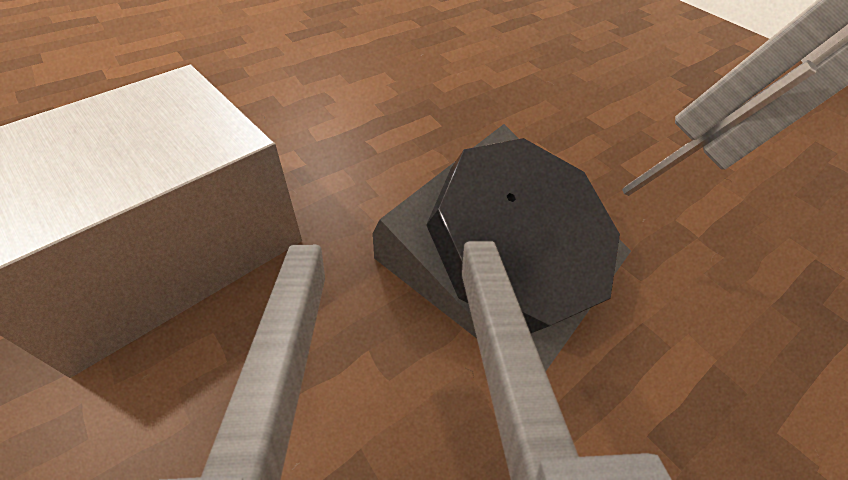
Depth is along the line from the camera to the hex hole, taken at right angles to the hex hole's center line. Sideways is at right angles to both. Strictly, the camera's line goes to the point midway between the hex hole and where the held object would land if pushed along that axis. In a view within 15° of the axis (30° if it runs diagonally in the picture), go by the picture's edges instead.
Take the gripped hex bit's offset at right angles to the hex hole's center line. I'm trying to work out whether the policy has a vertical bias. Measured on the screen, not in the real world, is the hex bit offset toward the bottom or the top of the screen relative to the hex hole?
Bottom
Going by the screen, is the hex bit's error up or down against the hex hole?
The error is down on the screen.
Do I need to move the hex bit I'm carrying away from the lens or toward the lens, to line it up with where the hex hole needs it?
I need to move it toward the lens.
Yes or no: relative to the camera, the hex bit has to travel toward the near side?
Yes
